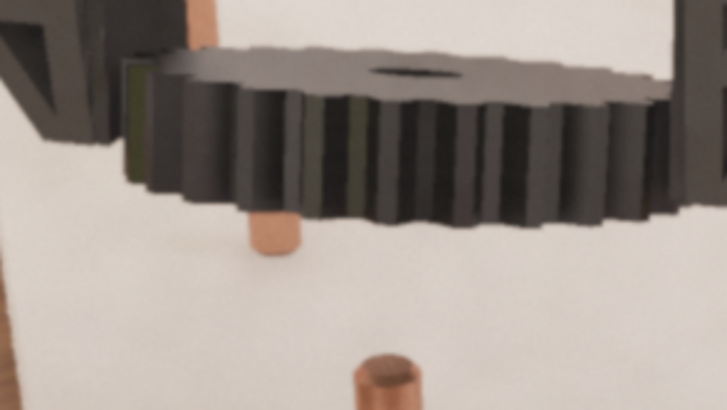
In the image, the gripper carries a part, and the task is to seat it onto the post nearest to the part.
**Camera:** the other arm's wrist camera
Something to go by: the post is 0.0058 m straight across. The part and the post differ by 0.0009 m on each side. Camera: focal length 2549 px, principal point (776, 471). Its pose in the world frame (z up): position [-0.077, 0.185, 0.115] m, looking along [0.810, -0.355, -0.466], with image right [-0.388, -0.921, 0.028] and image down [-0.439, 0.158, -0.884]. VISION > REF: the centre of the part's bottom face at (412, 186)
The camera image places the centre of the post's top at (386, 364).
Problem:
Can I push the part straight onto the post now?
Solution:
No. Swing the part's top 4° left and 14° to the near side, pivoting on its bottom. Shift the part 3 mm left and 2 mm to the near side. Then guide it straight on.
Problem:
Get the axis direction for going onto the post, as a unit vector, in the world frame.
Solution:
[0.00, 0.00, -1.00]
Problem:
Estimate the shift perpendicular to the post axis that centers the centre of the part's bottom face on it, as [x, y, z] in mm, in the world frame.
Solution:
[-1.2, 3.1, 0.0]
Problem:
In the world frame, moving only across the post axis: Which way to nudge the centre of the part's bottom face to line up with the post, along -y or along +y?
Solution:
+y
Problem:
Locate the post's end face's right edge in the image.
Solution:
(412, 363)
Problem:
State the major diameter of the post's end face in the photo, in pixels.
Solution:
52
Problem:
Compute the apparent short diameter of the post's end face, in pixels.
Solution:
22
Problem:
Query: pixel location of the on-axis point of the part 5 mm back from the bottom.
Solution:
(414, 124)
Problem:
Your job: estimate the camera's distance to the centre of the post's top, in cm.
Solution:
21.5 cm
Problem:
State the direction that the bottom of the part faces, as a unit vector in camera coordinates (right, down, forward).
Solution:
[-0.07, 0.97, 0.23]
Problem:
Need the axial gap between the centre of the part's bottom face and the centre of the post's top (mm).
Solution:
15
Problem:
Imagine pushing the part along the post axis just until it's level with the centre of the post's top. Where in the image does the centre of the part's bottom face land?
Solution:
(419, 353)
